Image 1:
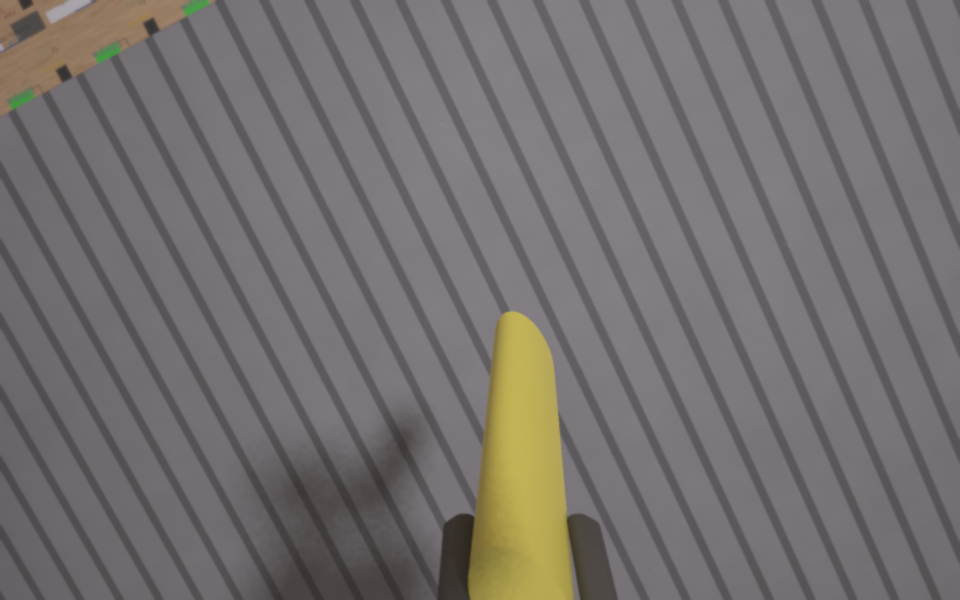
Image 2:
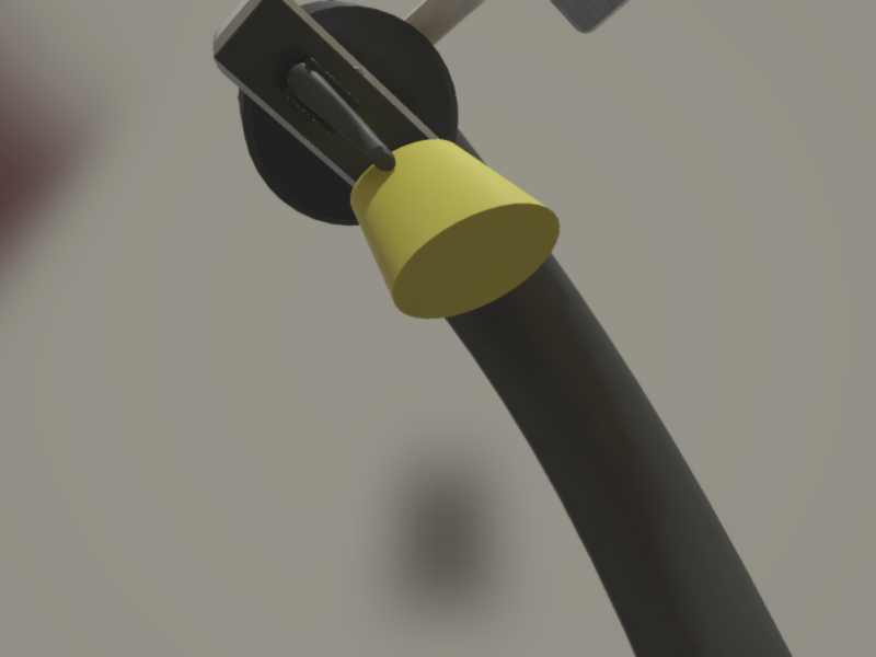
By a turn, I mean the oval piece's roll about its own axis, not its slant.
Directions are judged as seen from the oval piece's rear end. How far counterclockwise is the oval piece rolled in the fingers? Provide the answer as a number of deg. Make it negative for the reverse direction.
+21
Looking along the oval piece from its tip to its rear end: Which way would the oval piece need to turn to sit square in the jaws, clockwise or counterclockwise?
Counterclockwise
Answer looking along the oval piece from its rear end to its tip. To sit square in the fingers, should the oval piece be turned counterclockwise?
No
